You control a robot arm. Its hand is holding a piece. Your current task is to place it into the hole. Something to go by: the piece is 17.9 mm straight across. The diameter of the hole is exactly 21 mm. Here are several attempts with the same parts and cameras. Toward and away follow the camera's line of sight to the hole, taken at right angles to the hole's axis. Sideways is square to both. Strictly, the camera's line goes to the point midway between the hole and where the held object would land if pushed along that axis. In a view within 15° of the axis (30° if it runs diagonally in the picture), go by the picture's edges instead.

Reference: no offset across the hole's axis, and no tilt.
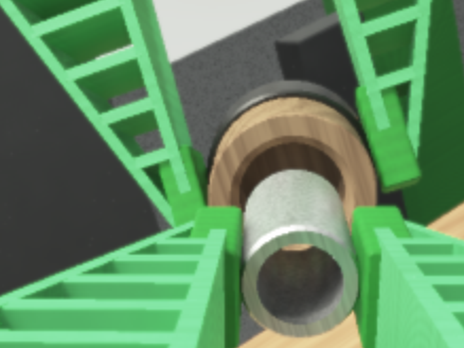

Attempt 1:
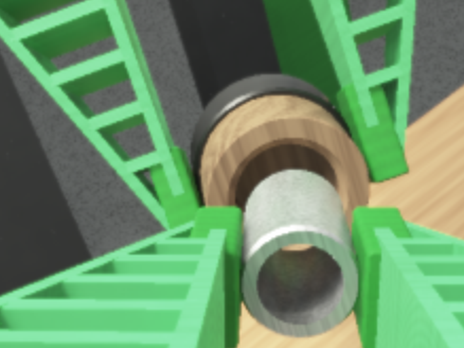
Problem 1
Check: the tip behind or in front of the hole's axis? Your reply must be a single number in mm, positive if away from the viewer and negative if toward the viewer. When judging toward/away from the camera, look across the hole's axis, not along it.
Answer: -2.4
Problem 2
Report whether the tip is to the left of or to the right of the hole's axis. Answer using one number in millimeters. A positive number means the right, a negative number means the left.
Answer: -0.6
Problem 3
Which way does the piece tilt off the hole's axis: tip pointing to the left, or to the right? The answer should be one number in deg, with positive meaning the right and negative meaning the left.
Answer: 6
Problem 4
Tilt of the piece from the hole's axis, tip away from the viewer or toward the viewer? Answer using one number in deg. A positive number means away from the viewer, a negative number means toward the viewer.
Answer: 7
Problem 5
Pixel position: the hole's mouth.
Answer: (288, 197)
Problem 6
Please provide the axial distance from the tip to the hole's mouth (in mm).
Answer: 15.5

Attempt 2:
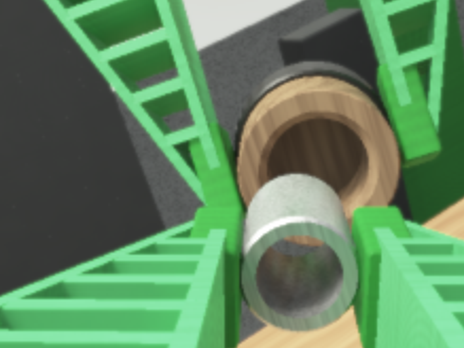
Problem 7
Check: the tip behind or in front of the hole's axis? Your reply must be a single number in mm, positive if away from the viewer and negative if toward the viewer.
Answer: 2.9
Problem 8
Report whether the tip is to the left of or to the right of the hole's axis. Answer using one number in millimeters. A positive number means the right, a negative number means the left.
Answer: -5.8
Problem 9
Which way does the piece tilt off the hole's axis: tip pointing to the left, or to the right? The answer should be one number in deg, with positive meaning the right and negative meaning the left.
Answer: 0
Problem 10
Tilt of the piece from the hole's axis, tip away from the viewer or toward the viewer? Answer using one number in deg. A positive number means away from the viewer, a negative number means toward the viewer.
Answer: 4
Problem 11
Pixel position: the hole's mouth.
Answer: (318, 170)
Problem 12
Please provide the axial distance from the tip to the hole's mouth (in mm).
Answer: 22.5

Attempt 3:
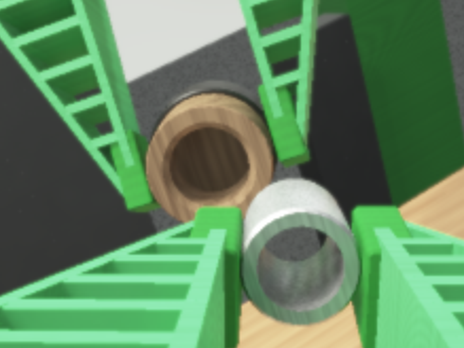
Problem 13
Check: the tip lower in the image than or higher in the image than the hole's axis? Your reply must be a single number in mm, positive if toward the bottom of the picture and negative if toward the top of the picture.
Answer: -6.1
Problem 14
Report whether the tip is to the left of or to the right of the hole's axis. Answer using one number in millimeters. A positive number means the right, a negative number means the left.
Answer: 19.7
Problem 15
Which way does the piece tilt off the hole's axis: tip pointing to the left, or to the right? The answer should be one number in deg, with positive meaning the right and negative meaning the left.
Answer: 0
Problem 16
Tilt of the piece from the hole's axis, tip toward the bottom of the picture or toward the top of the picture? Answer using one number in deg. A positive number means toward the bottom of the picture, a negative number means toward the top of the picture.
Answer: 8
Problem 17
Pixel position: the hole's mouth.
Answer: (209, 168)
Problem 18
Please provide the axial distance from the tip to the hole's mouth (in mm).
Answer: 64.5

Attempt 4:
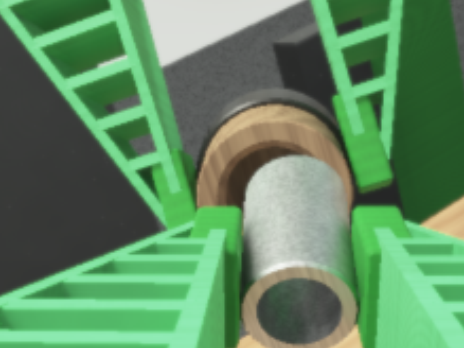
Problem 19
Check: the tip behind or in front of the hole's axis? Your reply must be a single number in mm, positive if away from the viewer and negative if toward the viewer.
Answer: -7.1
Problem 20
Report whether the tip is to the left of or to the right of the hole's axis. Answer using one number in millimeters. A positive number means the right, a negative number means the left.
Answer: 4.1
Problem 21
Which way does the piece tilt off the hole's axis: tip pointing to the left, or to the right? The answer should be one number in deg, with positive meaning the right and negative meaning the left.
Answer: 1
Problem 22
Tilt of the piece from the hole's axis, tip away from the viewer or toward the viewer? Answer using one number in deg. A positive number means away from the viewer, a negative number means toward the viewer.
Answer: -15
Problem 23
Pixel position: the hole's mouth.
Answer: (274, 197)
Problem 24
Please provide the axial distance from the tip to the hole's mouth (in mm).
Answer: 26.7
